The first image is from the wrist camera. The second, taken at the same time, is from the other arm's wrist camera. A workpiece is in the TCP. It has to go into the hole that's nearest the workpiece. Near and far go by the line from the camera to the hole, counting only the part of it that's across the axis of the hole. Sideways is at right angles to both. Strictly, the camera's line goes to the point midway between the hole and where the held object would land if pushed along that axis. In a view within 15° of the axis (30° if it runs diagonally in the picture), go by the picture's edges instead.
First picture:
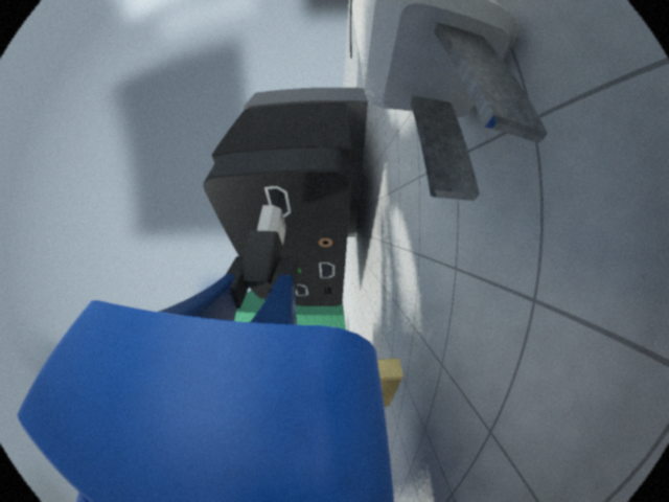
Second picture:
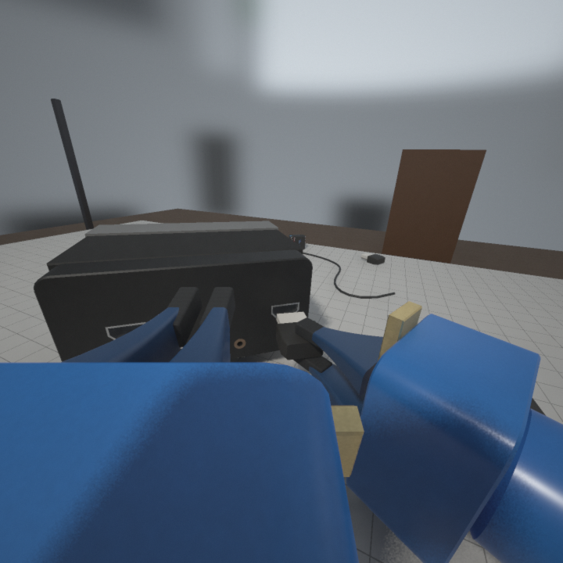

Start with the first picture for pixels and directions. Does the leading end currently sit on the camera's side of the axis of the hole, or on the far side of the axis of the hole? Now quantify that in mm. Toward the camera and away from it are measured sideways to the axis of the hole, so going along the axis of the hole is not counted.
0.1 mm to the far side
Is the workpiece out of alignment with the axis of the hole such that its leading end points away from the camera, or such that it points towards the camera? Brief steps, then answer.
If it were straight, the workpiece would be seen about 49° from end-on
It's seen about 55° from end-on
Its back end leans 55 - 49 = 6° away from the camera, so its leading end points towards the camera
So: Towards
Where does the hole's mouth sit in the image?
(278, 202)
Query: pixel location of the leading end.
(275, 217)
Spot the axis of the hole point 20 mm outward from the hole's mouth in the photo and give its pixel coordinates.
(272, 233)
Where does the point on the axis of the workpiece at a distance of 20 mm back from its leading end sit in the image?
(268, 254)
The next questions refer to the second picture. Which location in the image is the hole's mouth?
(285, 310)
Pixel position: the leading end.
(289, 317)
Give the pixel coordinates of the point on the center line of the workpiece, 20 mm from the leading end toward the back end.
(297, 333)
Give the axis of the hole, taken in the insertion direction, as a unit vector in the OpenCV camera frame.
[-0.31, -0.39, 0.87]
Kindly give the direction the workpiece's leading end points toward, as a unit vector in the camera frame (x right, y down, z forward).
[-0.21, -0.37, 0.90]
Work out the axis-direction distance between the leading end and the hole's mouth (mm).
10.1
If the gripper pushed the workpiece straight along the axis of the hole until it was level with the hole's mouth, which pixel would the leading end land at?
(285, 310)
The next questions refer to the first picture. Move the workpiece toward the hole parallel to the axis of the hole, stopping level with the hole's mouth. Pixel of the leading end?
(278, 202)
